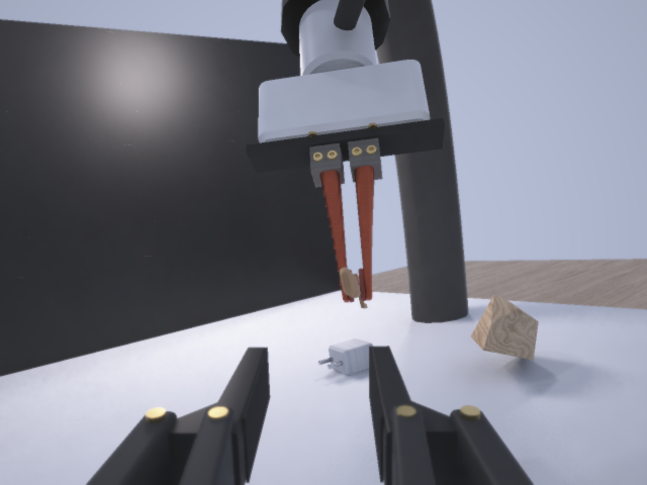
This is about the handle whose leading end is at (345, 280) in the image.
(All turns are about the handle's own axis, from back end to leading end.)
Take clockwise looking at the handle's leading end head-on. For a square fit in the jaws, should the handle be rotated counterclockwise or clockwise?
Clockwise
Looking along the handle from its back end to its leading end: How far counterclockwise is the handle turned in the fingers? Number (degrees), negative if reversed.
-7.7
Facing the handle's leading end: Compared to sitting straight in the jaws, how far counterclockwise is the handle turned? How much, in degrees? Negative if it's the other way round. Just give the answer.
7.7
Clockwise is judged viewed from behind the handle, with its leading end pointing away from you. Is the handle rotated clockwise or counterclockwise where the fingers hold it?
Clockwise
